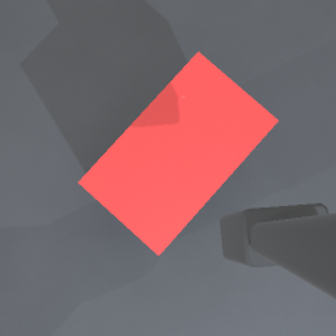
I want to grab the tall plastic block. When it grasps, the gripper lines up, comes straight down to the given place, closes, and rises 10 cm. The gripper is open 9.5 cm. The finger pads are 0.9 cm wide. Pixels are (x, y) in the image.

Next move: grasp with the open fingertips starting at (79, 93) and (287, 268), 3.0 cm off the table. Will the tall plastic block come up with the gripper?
Yes.
